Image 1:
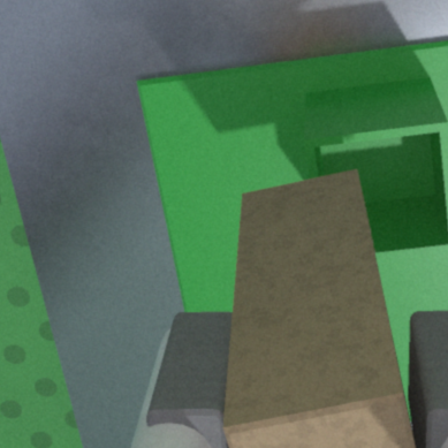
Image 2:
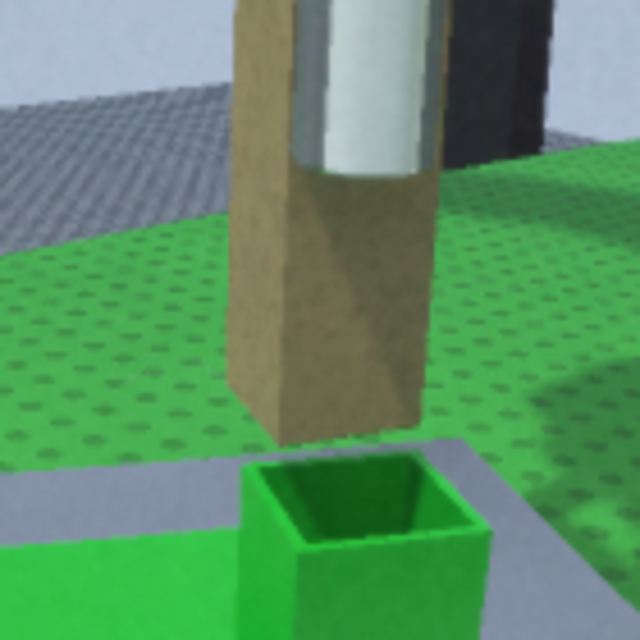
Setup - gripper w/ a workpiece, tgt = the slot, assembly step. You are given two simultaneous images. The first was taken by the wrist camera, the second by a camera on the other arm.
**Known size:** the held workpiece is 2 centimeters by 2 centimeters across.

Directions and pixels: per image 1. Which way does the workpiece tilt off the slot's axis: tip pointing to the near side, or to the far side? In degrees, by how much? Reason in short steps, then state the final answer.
If it were straight, the workpiece would be seen about 26° from end-on
It's seen about 27° from end-on
Its tail end leans 27 - 26 = 1° to the far side, so its tip points to the near side
Answer: Near side, 1°
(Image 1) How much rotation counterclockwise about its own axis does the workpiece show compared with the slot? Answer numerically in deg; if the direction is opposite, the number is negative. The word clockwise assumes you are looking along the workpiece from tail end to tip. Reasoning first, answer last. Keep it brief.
Across its tip, its midline runs from (258, 241) to (364, 220)
Matched to the slot, that would run from (258, 238) to (365, 223)
So it's rolled about 5° counterclockwise
Answer: +5
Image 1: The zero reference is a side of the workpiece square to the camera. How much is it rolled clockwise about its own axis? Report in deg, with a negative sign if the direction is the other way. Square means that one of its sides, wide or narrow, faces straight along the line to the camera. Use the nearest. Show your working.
Across its tip, its midline runs from (258, 241) to (364, 220)
Square to the camera, that would run from (257, 235) to (365, 226)
So it's rolled about 8° counterclockwise
Answer: -8
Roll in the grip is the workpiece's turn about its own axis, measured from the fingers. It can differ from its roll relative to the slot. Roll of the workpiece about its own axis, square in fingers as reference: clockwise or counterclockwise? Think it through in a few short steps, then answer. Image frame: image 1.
Across its tip, its midline runs from (258, 241) to (364, 220)
Square in the fingers, that would run from (257, 232) to (365, 229)
So it's rolled about 11° counterclockwise
Answer: Counterclockwise
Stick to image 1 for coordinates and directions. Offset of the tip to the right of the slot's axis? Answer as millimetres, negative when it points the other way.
-13.0
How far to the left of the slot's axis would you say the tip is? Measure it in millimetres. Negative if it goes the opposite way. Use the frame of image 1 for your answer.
+13.0
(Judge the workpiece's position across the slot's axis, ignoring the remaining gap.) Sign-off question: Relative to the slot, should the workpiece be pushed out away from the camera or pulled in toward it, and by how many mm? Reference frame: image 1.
In toward the camera, 2.5 mm
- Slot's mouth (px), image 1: (383, 196)
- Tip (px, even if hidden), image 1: (311, 231)
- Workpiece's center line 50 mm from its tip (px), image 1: (326, 417)
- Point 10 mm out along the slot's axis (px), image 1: (387, 220)
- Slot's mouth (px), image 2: (362, 496)
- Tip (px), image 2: (320, 407)
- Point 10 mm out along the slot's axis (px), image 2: (368, 424)
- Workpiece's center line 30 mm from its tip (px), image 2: (331, 191)
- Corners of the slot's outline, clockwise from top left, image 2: (255, 467), (410, 454), (476, 525), (306, 544)
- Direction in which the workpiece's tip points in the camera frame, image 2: [-0.03, 0.93, 0.36]
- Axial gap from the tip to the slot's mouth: 7.0 mm
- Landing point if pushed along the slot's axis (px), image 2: (317, 455)
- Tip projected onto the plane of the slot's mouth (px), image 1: (311, 213)
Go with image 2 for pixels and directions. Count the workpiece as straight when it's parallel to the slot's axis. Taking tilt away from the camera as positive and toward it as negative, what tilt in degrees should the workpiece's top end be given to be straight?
+3°
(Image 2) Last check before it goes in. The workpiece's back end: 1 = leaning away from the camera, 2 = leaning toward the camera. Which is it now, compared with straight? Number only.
2
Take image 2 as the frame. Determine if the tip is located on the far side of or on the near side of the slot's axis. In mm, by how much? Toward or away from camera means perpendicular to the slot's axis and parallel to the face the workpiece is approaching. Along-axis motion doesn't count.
Far side, 11.7 mm
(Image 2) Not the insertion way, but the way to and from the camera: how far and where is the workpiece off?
11.7 mm too far from the camera
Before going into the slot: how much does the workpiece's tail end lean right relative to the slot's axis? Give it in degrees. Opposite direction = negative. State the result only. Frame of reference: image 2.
0
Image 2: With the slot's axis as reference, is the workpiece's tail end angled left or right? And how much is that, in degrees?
0°
